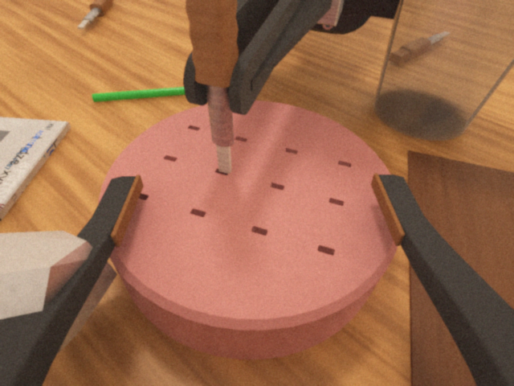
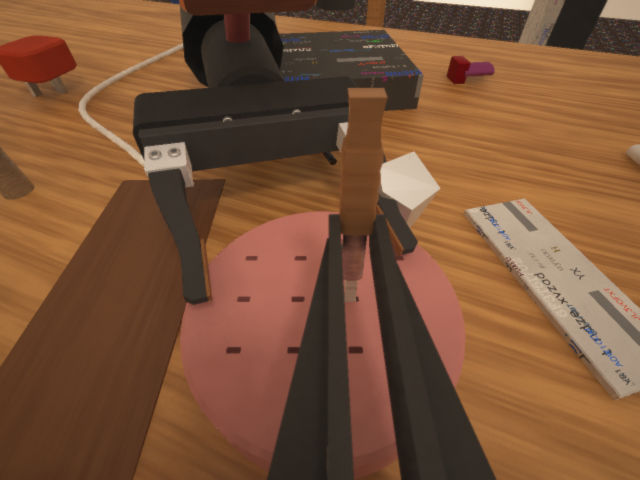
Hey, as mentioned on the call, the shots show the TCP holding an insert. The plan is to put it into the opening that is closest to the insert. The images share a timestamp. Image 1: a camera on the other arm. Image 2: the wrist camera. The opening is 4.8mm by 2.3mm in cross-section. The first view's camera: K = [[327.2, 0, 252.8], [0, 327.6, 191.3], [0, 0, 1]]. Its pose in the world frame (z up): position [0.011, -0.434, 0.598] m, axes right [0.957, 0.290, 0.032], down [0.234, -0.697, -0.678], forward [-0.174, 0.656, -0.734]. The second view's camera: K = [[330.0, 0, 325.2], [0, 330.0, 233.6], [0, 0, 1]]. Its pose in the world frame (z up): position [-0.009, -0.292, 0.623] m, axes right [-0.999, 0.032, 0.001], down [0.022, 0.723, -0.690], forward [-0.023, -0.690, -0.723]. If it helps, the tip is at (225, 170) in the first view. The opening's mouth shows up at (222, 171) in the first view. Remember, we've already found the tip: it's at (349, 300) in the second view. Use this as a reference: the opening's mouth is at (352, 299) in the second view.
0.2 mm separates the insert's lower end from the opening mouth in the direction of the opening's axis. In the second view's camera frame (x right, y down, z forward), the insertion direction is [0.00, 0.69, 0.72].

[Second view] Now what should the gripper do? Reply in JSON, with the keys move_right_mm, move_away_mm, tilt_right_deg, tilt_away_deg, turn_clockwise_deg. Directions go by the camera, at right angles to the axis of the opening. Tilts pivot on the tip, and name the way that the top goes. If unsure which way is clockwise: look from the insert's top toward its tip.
{"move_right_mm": 0.9, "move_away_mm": 0.8, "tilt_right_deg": 1, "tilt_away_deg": -4, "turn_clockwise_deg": 0}

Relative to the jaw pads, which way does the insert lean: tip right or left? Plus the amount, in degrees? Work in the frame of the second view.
0°
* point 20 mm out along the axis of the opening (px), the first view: (219, 124)
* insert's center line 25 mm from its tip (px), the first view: (220, 111)
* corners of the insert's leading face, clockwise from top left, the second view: (343, 298), (355, 298), (355, 302), (344, 302)
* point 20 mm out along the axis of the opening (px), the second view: (355, 265)
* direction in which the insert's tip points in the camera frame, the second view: [0.00, 0.74, 0.67]
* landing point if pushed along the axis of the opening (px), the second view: (349, 300)
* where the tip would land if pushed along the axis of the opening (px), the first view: (225, 171)
